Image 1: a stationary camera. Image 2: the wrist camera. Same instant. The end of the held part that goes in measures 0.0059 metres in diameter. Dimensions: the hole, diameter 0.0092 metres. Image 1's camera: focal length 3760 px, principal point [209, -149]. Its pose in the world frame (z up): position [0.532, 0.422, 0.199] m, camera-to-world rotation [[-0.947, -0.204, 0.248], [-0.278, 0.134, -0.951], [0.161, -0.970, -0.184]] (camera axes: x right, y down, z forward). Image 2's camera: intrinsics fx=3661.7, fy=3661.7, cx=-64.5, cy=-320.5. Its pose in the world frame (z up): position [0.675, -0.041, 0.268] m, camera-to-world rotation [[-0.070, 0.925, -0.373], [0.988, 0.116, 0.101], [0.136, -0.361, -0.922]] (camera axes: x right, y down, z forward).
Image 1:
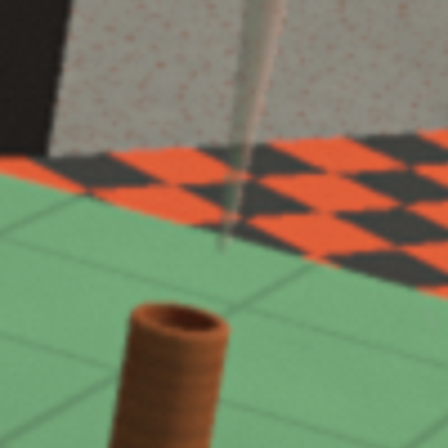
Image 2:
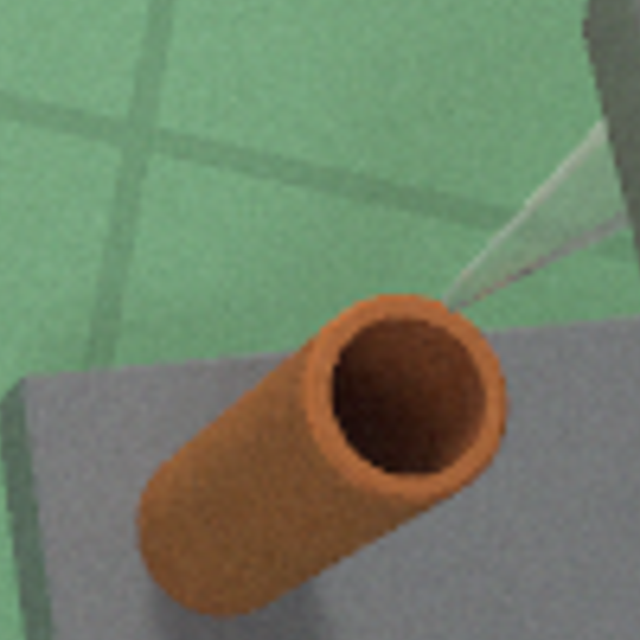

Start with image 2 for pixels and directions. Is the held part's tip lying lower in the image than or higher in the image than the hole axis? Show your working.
Tip at [450, 302], hole at [408, 396]
Gap along the axis ≈ 9.0 mm
Pushed straight in, it lands at [408, 334]
Its miss has a component of 62.1 px up in the image
Scale that way ≈ 17.54 px/mm
Offset = 62.1 / 17.54 = 3.5 mm
So: Higher

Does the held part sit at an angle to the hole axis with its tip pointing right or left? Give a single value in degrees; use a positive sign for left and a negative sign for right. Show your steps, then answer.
Tip at [450, 302]
20 mm back along its center line: [561, 218]
If it were straight, that would be at [557, 219]
The difference has a component of 4.5 px right
At about 19.43 px/mm, that's 4.5 / 19.43 = 0.2 mm
Its tail end leans asin(0.2 / 20) = 1° that way, so its tip points left
So: +1
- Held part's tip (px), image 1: [221, 251]
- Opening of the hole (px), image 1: [180, 318]
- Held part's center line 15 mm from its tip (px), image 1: [243, 129]
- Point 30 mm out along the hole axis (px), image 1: [221, 72]
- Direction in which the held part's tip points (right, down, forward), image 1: [-0.16, 0.97, 0.20]
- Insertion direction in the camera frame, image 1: [-0.16, 0.97, 0.18]
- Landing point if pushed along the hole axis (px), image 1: [209, 325]
